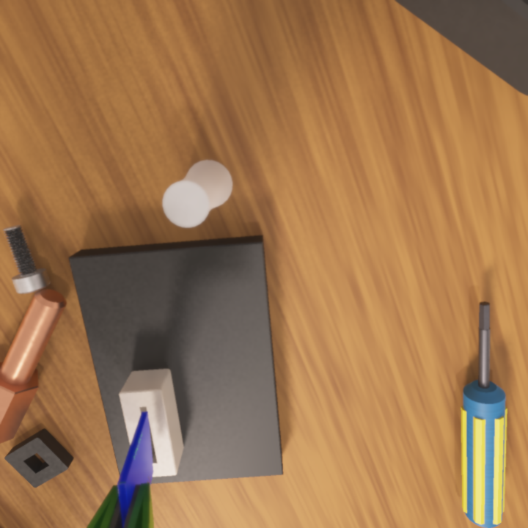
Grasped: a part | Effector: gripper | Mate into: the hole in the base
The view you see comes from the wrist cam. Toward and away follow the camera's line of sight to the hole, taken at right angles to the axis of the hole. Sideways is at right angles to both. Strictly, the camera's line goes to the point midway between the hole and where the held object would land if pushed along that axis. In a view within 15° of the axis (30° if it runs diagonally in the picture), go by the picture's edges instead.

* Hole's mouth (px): (148, 435)
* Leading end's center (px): (147, 442)
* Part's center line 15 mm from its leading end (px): (138, 474)
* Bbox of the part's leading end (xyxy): [141, 411, 153, 471]
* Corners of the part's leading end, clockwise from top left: (141, 411), (148, 411), (153, 471), (147, 471)
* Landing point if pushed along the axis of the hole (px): (153, 428)

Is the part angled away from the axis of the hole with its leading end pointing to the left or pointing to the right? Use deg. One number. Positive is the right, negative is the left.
-3.7

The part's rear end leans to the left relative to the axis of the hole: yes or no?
No

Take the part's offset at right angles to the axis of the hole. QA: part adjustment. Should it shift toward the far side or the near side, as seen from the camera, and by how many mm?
Far side, 3 mm

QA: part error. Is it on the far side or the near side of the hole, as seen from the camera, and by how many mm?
Near side, 3 mm

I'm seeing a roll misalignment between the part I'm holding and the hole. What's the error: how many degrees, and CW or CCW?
4.6° CW

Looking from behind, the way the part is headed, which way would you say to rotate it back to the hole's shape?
Counterclockwise.

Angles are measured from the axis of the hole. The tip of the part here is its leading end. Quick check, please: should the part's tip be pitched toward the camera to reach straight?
Yes

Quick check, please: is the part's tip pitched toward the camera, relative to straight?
No
